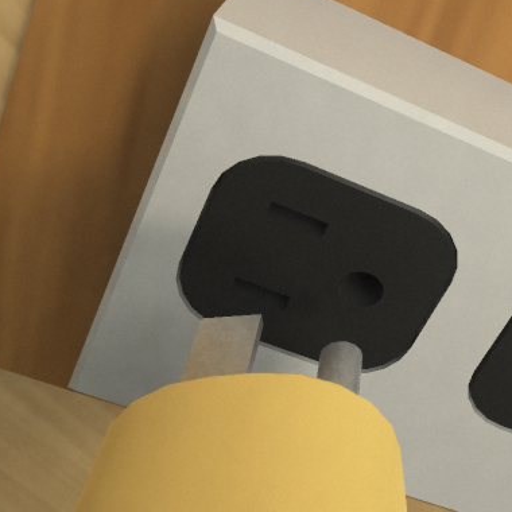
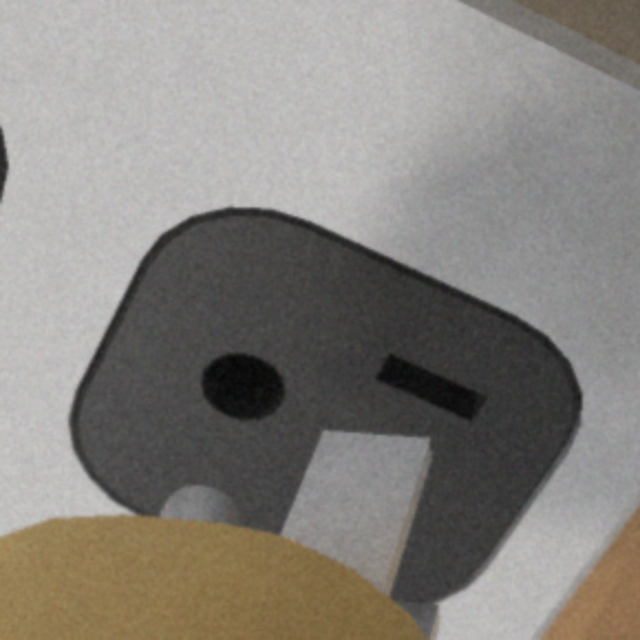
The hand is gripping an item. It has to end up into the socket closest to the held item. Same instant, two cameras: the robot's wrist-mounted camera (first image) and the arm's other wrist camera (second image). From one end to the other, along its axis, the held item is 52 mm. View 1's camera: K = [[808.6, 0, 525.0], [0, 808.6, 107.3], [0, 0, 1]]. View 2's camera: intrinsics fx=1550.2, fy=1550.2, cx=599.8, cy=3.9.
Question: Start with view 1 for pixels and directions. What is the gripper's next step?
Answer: Swing the item's tail end 4° left, pivoting on its tip. Twist it 28° clockwise, as seen from its tail end. Shift the item 3 mm closer to the camera. Then slide it straight in.
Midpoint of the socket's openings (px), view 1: (317, 273)
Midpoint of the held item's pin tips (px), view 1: (289, 357)
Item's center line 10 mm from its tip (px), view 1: (275, 430)
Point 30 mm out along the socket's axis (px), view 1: (255, 480)
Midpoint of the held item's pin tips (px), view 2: (301, 518)
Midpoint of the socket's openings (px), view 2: (322, 421)
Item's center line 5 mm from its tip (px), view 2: (276, 580)
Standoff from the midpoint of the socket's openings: 12 mm
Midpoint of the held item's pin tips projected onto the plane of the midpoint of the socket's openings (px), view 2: (338, 391)
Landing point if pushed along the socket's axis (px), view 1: (309, 290)
